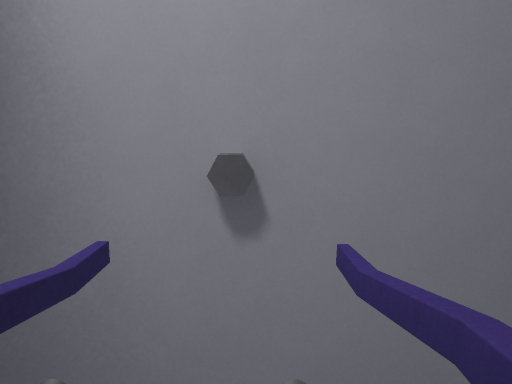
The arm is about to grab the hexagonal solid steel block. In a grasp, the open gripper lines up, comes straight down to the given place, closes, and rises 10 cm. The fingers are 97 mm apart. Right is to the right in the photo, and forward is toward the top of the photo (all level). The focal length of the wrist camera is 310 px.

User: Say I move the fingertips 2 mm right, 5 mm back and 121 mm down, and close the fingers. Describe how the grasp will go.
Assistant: The fingers miss it, and close on air.
